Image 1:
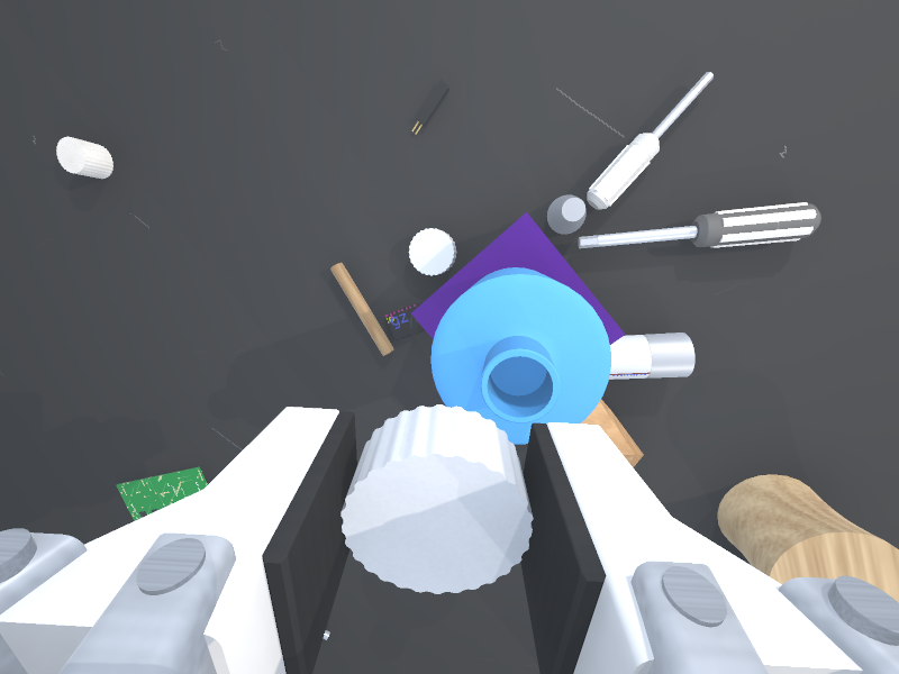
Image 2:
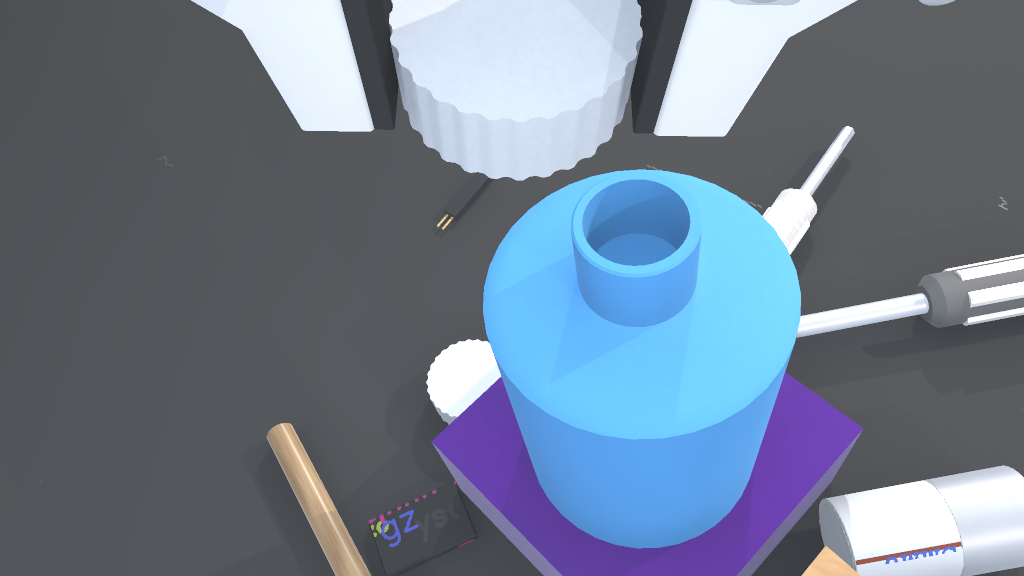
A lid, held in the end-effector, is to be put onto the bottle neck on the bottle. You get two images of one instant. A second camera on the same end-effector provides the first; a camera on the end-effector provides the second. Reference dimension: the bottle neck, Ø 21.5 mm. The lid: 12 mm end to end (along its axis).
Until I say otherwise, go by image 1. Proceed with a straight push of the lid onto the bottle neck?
No. Tilt the lid's back end 9° to the left and 9° nearer to the camera, pivoting on its leading end. Move the lid 15 mm to the right and 4 mm nearer to the camera. Then slide it straight on.
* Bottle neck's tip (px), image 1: [519, 387]
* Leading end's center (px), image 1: [440, 472]
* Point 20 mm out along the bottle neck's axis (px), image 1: [522, 420]
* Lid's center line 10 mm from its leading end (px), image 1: [437, 519]
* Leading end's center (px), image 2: [514, 81]
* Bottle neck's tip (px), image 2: [635, 221]
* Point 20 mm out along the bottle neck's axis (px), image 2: [634, 138]
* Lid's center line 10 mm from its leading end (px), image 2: [515, 26]
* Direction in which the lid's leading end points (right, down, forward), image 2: [-0.01, 0.39, 0.92]
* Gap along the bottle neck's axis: 37 mm
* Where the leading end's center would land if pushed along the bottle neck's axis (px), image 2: [545, 247]
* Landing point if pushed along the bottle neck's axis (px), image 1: [464, 395]
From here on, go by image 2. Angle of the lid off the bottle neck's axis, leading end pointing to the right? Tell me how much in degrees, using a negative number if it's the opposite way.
-8
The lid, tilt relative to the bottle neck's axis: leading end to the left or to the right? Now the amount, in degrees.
Left, 8°
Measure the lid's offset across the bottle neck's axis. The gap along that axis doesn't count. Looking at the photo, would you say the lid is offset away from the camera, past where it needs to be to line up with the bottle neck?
No
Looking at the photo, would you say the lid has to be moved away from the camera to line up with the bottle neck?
Yes
